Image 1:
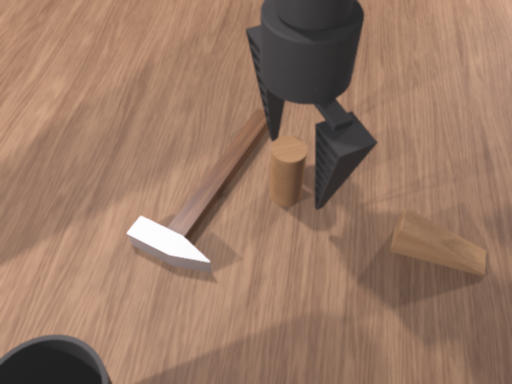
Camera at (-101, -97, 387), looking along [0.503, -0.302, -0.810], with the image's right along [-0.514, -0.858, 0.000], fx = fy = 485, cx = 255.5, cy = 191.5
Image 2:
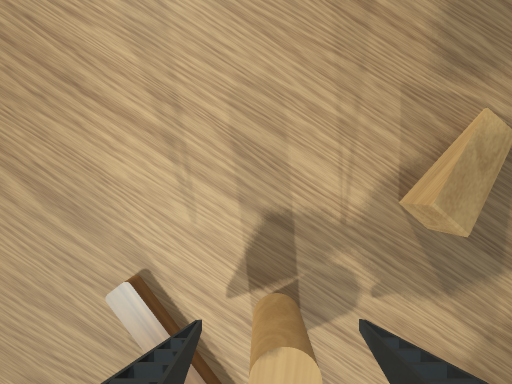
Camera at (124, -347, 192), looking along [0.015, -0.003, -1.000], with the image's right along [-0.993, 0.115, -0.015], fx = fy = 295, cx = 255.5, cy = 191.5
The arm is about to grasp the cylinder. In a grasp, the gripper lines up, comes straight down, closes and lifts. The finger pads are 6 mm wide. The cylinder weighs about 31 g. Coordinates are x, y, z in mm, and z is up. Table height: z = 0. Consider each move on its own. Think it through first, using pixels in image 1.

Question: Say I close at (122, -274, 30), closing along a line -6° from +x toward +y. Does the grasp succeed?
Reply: Open fingertips: (274, 140) and (317, 206)
Their height above the table: 30 mm
Way in: clear.
The fingers overlap it by 37 mm from their tips.
Width at the pads: 30 mm
Once gripped, the pads press on it about 5° from head-on.
Weight: about 31 g
Center of mass: (287, 172), 8 mm horizontally from the middle of where it's gripped
The pads can hold that.
Answer: Yes.

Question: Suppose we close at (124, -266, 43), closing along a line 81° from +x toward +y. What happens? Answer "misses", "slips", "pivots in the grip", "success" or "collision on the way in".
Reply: Open fingertips: (243, 179) and (329, 151)
Their height above the table: 43 mm
Way in: clear.
The fingers overlap it by 24 mm from their tips.
Width at the pads: 30 mm
Once gripped, the pads press on it head-on.
Weight: about 31 g
Center of mass: (287, 172), 1 mm horizontally from the middle of where it's gripped
The pads can hold that.
Answer: success

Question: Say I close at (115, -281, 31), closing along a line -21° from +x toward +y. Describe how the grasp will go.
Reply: Open fingertips: (295, 139) and (317, 210)
Their height above the table: 31 mm
Way in: clear.
The fingers overlap it by 35 mm from their tips.
They meet a corner or a slope.
That's too steep for friction to hold.
Answer: It slips out as the fingers close.
